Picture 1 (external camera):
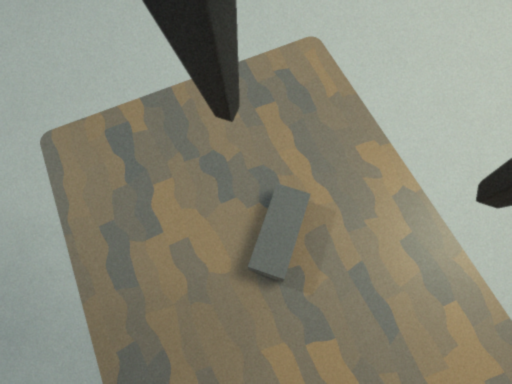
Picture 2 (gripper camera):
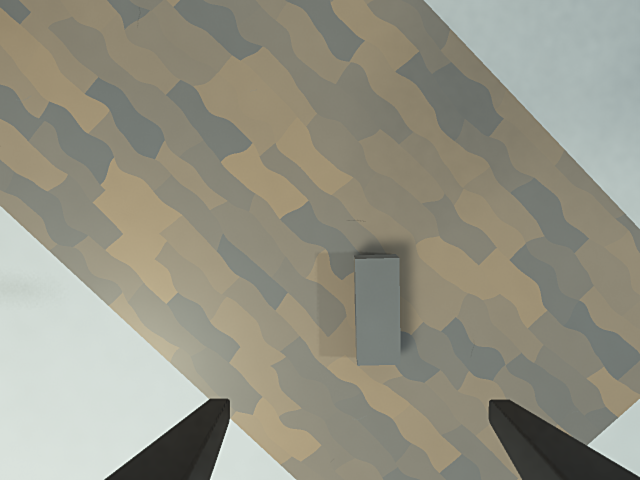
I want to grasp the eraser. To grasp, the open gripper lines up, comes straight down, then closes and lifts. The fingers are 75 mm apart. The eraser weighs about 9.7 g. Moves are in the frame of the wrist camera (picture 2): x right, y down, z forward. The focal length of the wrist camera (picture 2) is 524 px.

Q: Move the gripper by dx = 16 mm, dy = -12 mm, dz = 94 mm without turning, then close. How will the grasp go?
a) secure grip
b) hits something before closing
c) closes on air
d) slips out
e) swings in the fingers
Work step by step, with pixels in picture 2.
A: Open fingertips: (297, 319) and (457, 320)
Their height above the table: 13 mm
Way in: clear.
Between the pads: nothing. They close 2 mm short of it.
Answer: c

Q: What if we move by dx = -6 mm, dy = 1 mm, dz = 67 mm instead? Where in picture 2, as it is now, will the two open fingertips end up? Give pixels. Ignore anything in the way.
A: (242, 359) and (421, 359)

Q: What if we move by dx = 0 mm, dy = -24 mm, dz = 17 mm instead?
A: (239, 318) and (472, 318)

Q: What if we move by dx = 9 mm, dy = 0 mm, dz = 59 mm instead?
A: (276, 361) and (463, 362)

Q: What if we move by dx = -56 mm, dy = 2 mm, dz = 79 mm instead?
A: (134, 355) and (303, 356)
